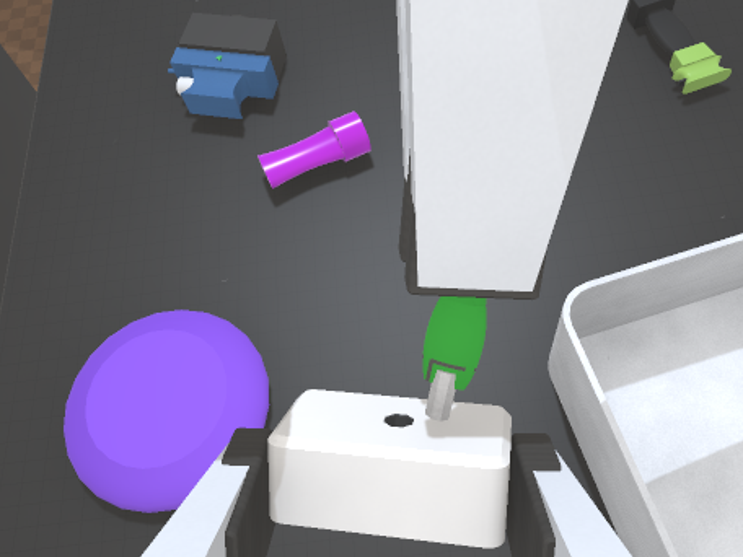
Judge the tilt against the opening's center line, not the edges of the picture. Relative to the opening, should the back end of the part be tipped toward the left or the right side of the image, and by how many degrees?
Toward the left side, 9.6 degrees
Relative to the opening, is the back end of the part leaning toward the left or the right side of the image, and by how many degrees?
Toward the right side, 9.6 degrees
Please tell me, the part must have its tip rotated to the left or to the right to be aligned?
To the right.
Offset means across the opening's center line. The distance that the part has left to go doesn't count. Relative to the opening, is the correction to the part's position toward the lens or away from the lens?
Away from the lens
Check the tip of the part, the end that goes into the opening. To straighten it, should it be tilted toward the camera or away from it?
Toward the camera
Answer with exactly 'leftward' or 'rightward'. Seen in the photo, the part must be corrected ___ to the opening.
leftward
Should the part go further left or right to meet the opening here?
left
